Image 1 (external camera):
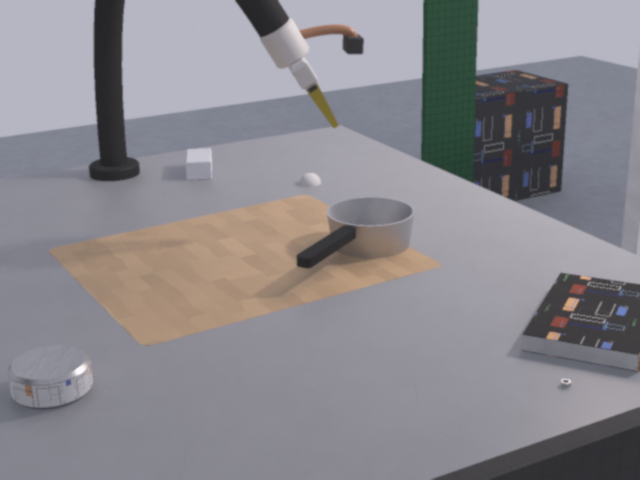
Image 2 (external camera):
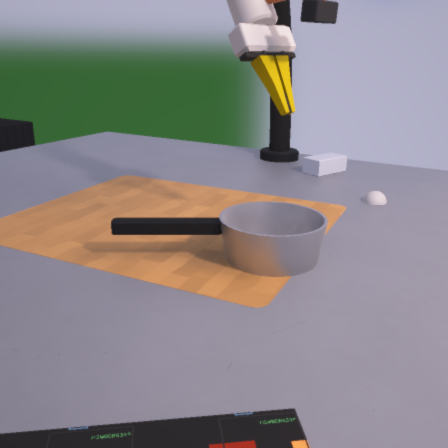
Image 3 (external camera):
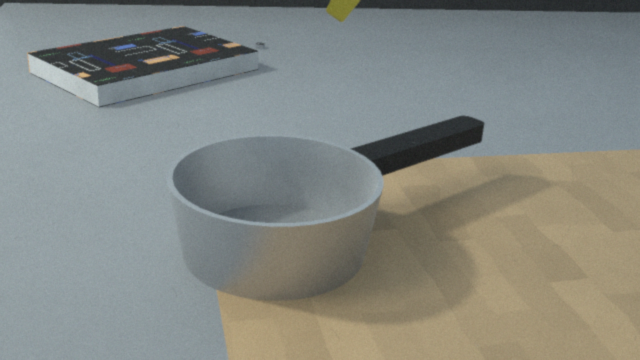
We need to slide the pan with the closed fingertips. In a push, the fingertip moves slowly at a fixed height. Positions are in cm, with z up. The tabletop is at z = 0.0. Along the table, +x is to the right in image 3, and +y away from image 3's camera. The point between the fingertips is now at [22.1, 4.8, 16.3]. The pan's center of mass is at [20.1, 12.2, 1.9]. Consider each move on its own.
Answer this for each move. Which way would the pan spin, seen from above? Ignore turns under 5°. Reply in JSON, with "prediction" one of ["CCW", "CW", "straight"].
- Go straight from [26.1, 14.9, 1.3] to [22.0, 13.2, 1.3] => {"prediction": "straight"}
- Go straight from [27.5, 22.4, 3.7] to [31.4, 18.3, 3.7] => {"prediction": "CW"}
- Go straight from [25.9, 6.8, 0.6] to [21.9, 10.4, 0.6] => {"prediction": "straight"}
